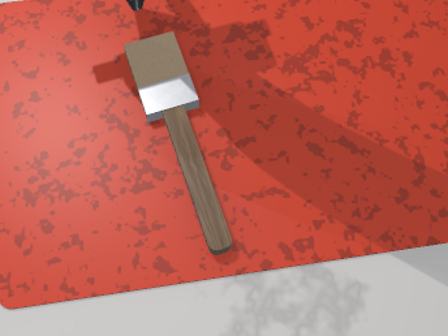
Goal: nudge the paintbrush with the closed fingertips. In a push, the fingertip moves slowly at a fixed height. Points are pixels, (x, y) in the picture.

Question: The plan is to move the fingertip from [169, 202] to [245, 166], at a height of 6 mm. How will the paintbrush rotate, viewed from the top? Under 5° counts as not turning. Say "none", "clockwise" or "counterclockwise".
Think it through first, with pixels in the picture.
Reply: In the picture, it goes mostly right.
The center of mass is at [175, 118].
The push's line passes below the center of mass.
Pushing right, below the center of mass, turns it counterclockwise.
Answer: counterclockwise
